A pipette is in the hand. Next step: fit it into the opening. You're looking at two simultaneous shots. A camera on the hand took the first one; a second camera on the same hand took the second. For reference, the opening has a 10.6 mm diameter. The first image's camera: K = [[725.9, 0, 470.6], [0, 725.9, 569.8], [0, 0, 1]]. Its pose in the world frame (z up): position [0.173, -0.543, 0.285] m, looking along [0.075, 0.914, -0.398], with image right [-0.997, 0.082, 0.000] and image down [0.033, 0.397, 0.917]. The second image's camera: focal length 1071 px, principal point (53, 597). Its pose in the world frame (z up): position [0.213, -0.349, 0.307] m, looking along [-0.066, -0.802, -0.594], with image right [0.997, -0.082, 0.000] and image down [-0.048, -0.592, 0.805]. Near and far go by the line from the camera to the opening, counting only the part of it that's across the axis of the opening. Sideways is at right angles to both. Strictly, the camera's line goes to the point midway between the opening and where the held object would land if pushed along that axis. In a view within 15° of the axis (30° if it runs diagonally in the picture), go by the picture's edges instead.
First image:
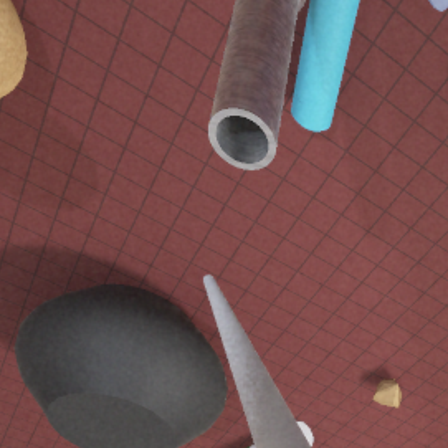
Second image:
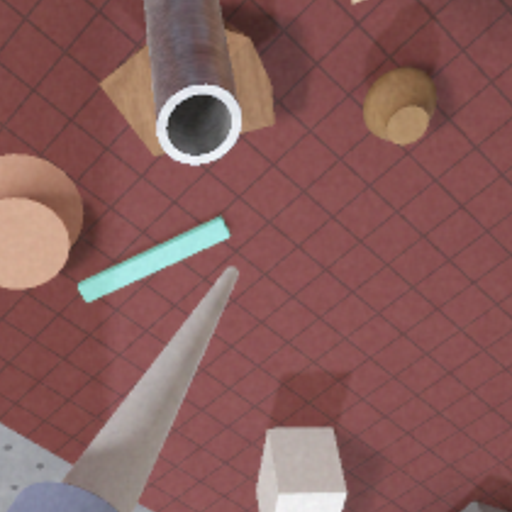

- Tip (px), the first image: (208, 279)
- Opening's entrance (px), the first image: (242, 140)
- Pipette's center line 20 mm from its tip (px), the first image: (242, 355)
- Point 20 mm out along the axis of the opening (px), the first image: (229, 209)
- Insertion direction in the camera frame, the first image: [0.00, -0.92, 0.40]
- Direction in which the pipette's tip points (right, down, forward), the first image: [-0.43, -0.82, 0.37]
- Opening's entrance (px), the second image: (199, 125)
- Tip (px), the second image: (232, 272)
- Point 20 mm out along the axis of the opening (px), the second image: (209, 197)
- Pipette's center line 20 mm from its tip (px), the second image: (179, 360)
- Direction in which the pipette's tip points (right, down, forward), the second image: [0.43, -0.73, 0.53]
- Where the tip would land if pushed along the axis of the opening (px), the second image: (208, 125)
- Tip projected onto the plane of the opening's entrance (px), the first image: (234, 140)
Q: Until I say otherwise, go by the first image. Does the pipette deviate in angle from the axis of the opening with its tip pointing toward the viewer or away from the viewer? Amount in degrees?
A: 12° away
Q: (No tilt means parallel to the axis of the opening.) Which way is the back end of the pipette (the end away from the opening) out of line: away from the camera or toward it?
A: Toward it
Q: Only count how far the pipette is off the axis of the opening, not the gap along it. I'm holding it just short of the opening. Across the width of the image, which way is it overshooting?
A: To the left.
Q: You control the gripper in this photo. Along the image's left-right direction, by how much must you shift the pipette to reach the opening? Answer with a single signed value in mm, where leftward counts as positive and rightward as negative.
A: -1.4 mm
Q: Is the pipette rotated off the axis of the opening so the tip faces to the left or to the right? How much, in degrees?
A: 23° left
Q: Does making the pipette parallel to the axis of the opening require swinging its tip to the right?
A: Yes
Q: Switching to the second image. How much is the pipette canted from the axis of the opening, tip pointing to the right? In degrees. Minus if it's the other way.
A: 25
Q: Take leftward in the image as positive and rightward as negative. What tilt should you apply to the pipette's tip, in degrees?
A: 25°
